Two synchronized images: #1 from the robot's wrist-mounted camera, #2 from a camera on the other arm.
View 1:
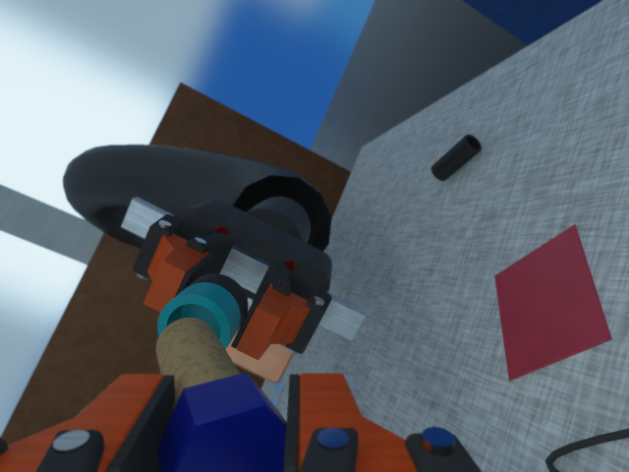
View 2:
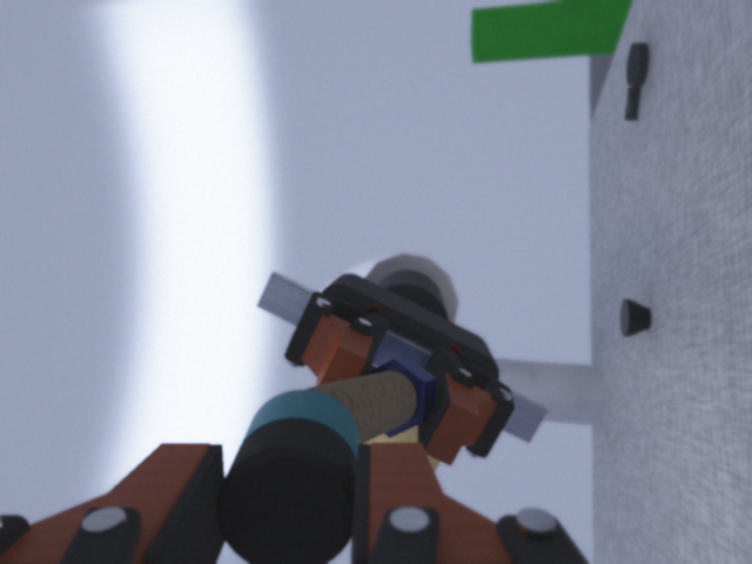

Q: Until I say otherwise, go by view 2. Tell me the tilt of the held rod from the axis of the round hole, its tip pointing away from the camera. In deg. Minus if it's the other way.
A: -10

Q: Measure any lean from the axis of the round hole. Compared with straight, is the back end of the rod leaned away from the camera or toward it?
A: Away from the camera

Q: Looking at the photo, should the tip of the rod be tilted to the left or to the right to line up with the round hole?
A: To the right.

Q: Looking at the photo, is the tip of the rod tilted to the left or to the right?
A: To the left.

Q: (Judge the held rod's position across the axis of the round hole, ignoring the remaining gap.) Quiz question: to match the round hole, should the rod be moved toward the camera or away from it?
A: Toward it
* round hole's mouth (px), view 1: x=193, y=330
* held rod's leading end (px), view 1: x=187, y=346
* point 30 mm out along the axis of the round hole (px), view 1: x=148, y=380
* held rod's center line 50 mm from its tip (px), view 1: x=230, y=452
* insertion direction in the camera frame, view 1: [0.09, -0.19, 0.98]
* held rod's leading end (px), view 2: x=318, y=422
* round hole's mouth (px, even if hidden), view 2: x=303, y=442
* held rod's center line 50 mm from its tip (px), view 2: x=400, y=395
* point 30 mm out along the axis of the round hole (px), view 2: x=316, y=385
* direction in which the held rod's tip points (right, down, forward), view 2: [-0.41, -0.07, -0.91]
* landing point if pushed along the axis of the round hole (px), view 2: x=313, y=449
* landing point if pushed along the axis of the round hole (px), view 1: x=201, y=329
